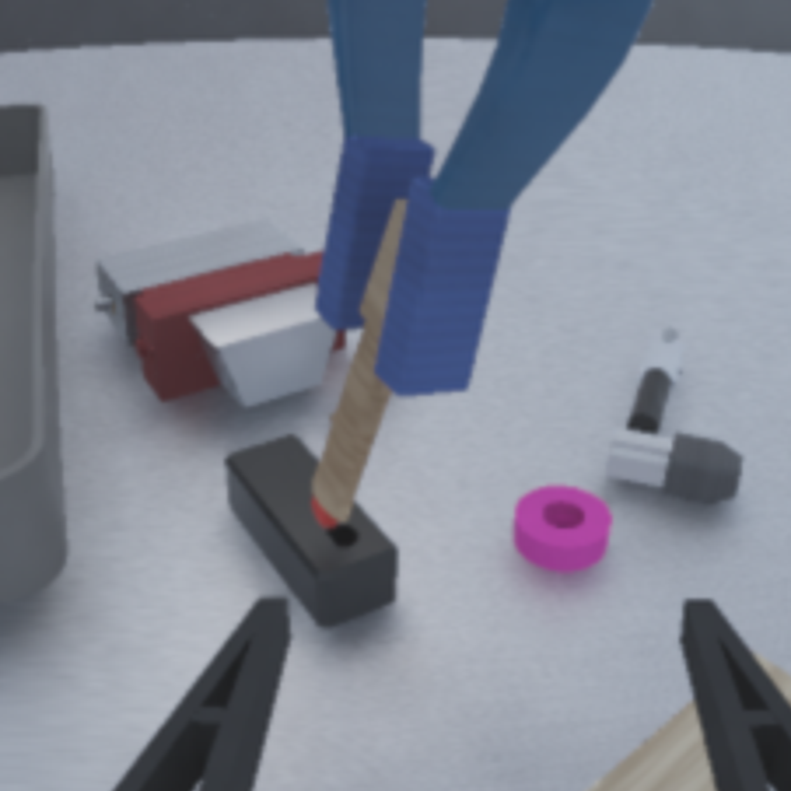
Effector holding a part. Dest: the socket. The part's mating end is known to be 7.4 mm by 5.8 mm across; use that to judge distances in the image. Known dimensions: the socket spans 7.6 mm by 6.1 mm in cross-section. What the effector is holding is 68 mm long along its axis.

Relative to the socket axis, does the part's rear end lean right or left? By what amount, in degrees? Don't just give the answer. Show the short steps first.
Tip at (324, 518)
30 mm back along its center line: (364, 397)
If it were straight, that would be at (320, 394)
The difference has a component of 43.6 px right
At about 5.32 px/mm, that's 43.6 / 5.32 = 8.2 mm
Its rear end leans asin(8.2 / 30) = 16° that way, so its tip points left
Answer: Right, 16 degrees
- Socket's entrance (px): (341, 536)
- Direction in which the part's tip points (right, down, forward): [-0.33, 0.82, 0.47]
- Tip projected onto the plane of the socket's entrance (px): (324, 542)
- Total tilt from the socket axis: 16 degrees
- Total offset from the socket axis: 3.9 mm
